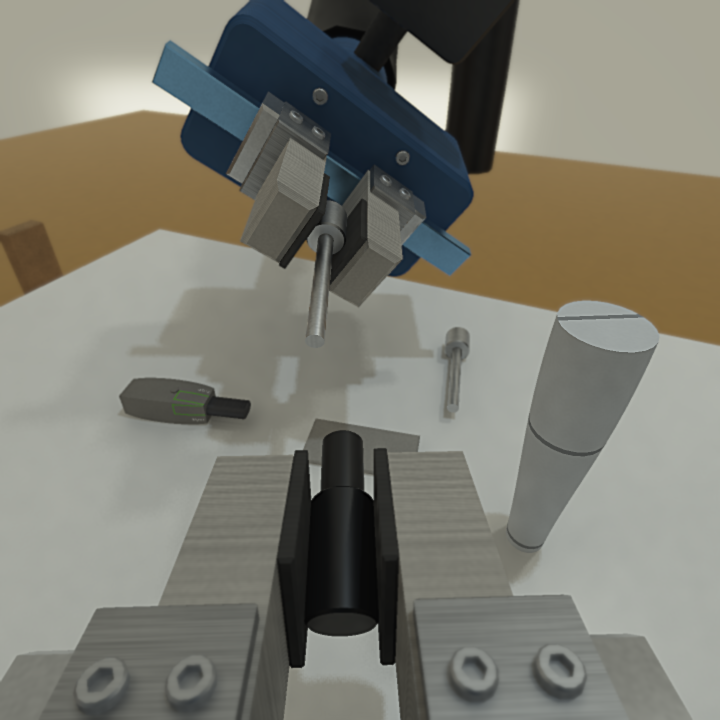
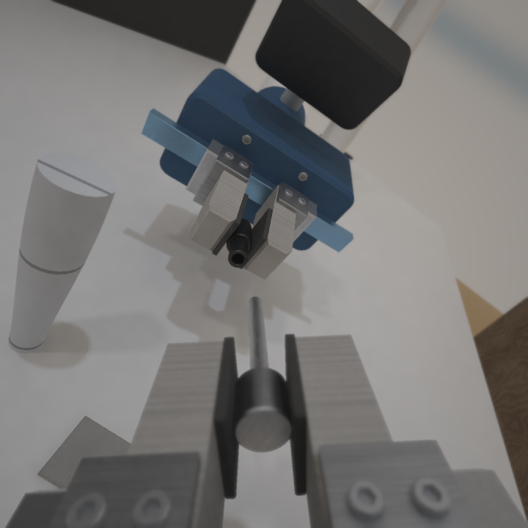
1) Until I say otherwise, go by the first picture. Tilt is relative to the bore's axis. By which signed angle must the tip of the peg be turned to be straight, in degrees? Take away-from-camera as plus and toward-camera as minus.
-6°
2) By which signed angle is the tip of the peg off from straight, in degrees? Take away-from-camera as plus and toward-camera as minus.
+6°
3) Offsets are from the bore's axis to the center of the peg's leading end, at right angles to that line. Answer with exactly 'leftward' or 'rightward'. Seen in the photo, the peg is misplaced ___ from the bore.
leftward
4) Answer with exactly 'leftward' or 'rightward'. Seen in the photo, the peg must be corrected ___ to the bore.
rightward
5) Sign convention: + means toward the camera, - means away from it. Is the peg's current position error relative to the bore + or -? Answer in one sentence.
The error is +.
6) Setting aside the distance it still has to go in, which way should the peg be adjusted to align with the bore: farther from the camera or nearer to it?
Farther
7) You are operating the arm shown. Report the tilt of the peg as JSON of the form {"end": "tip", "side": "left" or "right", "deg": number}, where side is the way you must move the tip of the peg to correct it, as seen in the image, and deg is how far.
{"end": "tip", "side": "right", "deg": 2}
